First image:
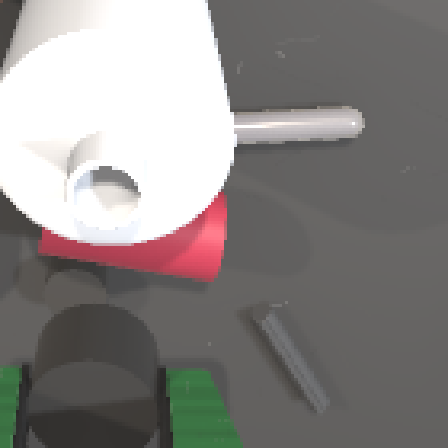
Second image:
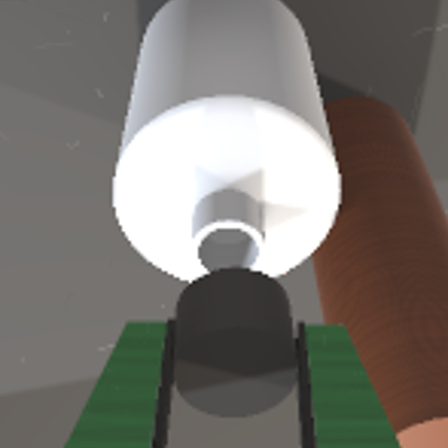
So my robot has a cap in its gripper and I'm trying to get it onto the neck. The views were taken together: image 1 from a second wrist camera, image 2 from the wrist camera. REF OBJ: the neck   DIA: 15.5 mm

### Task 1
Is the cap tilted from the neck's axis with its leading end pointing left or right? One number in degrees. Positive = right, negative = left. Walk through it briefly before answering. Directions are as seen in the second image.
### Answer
Leading end at (233, 310)
10 mm back along its center line: (235, 360)
If it were straight, that would be at (234, 358)
The difference has a component of 1.5 px right
At about 6.36 px/mm, that's 1.5 / 6.36 = 0.2 mm
Its tail end leans asin(0.2 / 10) = 1° that way, so its leading end points left
So: -1
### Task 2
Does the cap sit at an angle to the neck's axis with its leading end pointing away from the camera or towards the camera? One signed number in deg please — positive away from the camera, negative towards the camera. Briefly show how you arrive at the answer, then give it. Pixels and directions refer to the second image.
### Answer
Leading end at (233, 310)
10 mm back along its center line: (235, 360)
If it were straight, that would be at (234, 358)
The difference has a component of 1.9 px away from the camera
At about 4.85 px/mm, that's 1.9 / 4.85 = 0.4 mm
Its tail end leans asin(0.4 / 10) = 2° that way, so its leading end points towards the camera
So: -2
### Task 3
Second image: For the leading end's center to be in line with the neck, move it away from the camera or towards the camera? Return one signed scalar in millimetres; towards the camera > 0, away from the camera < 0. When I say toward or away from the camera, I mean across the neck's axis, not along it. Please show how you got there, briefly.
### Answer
The second image: leading end at (233, 310), neck at (228, 251)
The first image: leading end at (97, 351), neck at (106, 195)
Let g be the gap along the axis, d the offset away from the second image's camera, and s the offset to the right in the second image
s ≈ 0.6 mm
In the second image it looks 9.3 mm out along the axis: 0.65 g + 0.76 d = 9.3
In the first image it looks 24.4 mm out along the axis: 0.57 g - 0.82 d + 0.05 s = 24.4
Solving: g = 27.1 mm, d = -10.9 mm
So: -10.9
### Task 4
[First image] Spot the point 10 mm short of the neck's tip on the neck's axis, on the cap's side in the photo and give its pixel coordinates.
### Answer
(104, 229)
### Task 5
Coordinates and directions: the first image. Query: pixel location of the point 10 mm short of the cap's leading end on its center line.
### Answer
(93, 401)
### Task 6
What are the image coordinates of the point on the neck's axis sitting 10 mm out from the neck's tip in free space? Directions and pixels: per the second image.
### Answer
(229, 287)
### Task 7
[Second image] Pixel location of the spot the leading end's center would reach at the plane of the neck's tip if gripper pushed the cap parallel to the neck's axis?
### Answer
(230, 208)
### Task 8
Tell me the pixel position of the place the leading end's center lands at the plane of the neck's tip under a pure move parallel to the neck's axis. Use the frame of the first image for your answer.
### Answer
(103, 243)
